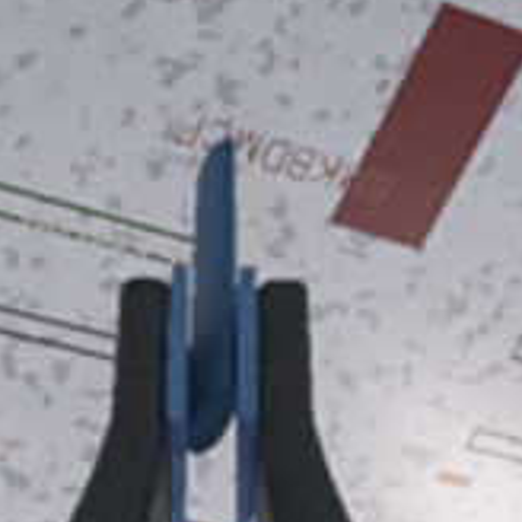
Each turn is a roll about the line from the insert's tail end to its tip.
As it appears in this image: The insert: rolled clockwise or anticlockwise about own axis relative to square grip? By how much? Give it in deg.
Clockwise, 24°
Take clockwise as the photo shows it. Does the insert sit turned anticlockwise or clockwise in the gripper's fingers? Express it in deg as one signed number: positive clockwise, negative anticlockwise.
24
